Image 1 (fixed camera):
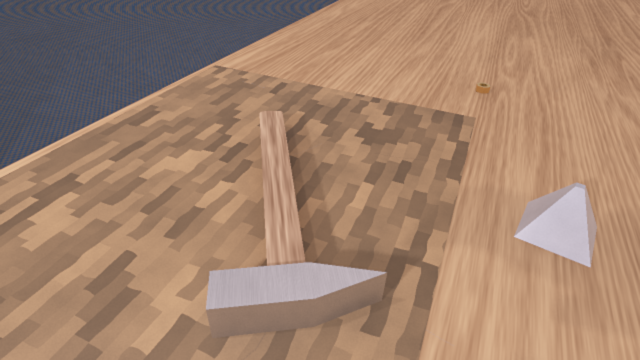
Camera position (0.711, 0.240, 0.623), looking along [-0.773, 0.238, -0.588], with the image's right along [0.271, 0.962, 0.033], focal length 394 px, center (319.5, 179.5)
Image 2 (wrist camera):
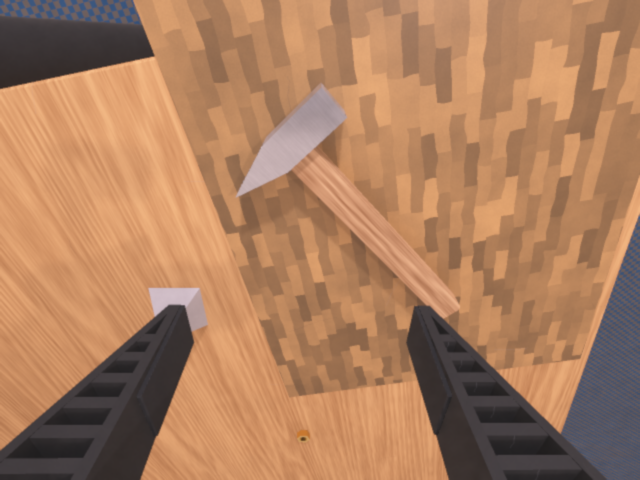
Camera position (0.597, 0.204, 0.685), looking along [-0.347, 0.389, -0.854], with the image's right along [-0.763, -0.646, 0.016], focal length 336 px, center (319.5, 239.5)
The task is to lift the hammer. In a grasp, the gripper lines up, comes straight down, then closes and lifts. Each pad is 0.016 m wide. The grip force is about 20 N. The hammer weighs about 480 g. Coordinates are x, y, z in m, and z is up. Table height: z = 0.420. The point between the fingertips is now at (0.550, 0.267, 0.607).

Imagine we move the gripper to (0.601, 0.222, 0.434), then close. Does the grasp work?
No

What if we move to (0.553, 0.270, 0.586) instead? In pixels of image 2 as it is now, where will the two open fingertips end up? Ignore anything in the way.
(195, 283) and (384, 284)

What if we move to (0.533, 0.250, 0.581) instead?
(273, 270) and (455, 271)

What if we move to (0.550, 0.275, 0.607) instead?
(177, 337) and (391, 338)

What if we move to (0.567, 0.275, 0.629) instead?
(86, 372) and (363, 372)

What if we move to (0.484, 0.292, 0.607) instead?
(303, 430) and (470, 429)

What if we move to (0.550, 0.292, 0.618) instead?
(140, 393) and (360, 392)

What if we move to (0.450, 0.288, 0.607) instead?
(369, 453) and (524, 452)
